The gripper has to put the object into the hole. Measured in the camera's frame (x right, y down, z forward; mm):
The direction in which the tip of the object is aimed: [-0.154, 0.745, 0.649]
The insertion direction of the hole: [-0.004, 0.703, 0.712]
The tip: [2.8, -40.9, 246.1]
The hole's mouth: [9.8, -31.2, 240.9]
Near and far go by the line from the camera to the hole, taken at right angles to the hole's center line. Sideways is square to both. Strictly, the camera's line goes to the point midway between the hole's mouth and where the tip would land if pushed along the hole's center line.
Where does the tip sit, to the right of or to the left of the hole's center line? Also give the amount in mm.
7.4 mm left

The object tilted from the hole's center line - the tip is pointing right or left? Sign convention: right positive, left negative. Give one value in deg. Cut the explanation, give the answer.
-8

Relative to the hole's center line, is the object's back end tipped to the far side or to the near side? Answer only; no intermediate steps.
far side

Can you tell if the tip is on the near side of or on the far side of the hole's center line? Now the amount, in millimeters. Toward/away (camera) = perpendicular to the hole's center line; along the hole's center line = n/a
10.4 mm to the far side
